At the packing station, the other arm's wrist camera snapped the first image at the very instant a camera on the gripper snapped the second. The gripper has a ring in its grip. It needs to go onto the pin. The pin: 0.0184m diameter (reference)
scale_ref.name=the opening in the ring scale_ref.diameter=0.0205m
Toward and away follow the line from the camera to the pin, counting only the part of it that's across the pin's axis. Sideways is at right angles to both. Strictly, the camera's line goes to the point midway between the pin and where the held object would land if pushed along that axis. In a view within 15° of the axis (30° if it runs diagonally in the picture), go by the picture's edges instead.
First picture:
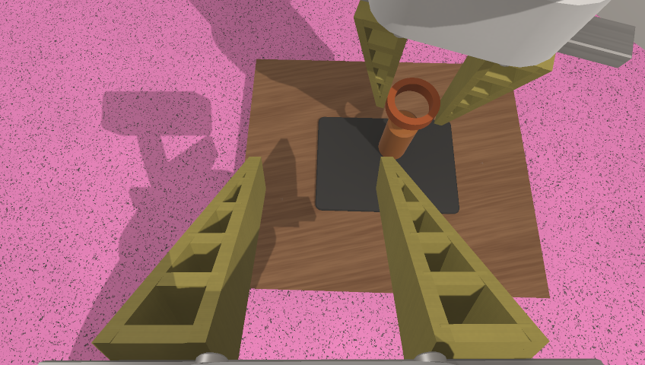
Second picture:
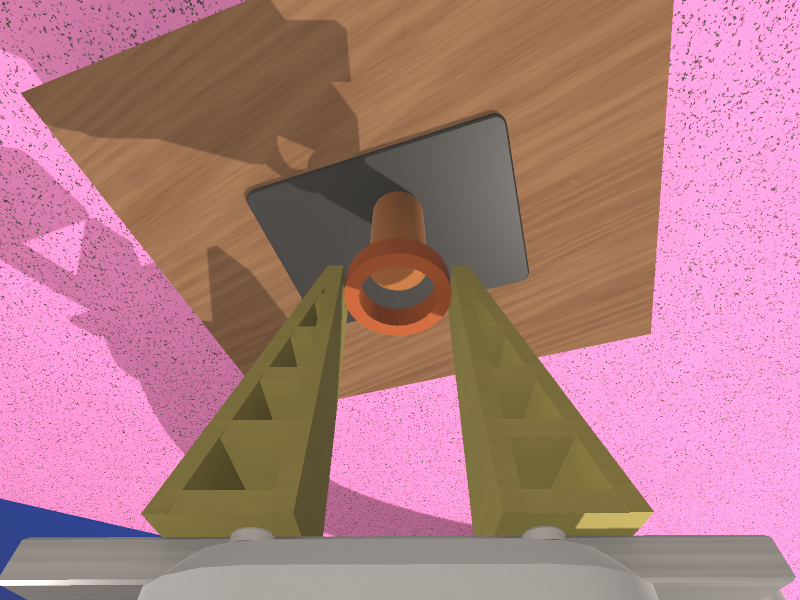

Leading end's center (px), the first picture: [410, 107]
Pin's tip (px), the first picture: [404, 122]
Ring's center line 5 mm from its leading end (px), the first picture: [412, 102]
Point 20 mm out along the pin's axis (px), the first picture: [413, 103]
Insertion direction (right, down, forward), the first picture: [0.00, 0.30, 0.95]
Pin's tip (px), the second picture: [397, 269]
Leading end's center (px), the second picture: [397, 281]
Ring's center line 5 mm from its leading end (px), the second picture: [397, 292]
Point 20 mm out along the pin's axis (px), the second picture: [397, 311]
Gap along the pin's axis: 11 mm
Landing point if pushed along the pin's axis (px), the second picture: [398, 259]
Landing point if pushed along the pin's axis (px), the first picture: [405, 117]
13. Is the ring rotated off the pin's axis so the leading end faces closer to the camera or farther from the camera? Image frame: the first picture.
Farther
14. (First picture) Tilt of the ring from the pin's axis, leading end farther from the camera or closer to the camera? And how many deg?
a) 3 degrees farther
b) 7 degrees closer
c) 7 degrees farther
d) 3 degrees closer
a
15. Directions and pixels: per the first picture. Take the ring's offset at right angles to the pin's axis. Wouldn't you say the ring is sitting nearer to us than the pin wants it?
No
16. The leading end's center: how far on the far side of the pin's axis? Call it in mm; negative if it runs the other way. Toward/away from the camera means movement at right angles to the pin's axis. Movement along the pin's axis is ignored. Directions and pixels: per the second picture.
-4
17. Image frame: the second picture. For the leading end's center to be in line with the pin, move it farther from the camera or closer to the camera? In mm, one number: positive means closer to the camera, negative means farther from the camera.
-4
